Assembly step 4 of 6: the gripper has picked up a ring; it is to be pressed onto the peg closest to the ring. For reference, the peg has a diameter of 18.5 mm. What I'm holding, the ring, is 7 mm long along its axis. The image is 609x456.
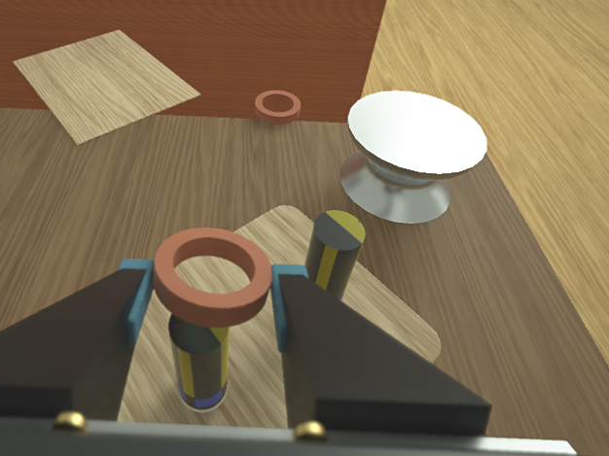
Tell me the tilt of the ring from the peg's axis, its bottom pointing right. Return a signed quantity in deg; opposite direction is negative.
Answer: -9
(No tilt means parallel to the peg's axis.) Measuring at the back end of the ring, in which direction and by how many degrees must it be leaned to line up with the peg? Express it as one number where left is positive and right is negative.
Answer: +9°
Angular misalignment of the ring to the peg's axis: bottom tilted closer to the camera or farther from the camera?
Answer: Closer
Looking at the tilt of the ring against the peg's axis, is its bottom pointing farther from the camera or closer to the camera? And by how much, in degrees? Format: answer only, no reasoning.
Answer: Closer, 15°
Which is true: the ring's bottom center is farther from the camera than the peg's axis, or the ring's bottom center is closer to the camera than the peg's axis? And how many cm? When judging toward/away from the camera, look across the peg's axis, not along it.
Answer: Farther, 0.67 cm
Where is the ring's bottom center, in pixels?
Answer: (210, 282)
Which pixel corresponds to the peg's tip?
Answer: (198, 324)
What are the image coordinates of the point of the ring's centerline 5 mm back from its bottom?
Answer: (213, 269)
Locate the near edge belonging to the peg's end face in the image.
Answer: (199, 354)
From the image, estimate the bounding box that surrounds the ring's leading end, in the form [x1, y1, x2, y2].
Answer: [153, 246, 267, 328]
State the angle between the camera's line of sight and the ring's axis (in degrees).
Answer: 48°
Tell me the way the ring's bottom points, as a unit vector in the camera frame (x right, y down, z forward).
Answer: [-0.14, 0.88, 0.45]
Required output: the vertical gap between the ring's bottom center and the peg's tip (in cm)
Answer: 1.18 cm
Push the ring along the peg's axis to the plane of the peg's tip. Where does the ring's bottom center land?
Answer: (211, 302)
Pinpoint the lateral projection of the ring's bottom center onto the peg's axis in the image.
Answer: (197, 304)
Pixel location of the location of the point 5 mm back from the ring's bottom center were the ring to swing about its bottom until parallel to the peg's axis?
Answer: (210, 273)
